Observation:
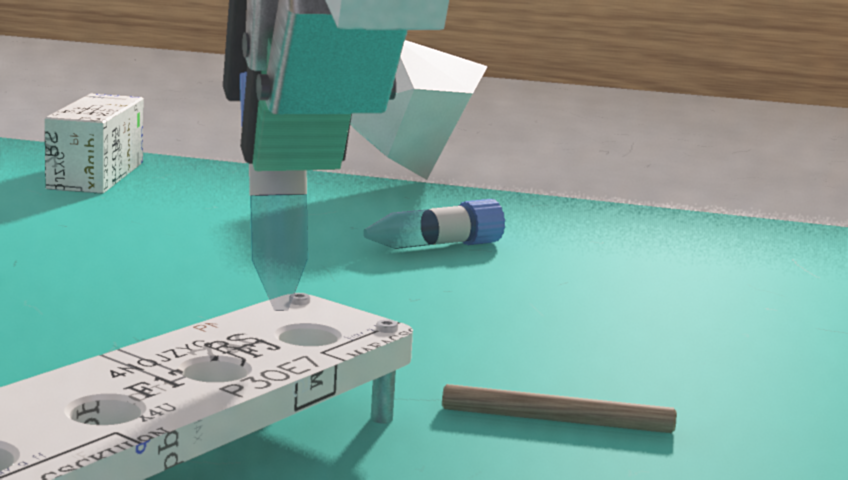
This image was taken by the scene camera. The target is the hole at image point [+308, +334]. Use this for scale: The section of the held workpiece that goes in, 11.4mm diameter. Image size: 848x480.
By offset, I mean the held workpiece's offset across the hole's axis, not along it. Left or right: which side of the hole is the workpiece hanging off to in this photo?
left

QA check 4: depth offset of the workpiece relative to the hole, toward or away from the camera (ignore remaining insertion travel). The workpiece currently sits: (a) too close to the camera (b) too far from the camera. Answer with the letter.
a

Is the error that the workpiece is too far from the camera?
No

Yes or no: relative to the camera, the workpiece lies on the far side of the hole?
No

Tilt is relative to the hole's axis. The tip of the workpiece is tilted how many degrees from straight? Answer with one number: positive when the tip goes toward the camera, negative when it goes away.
+16°

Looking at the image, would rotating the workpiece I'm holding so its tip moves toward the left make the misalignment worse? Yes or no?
No
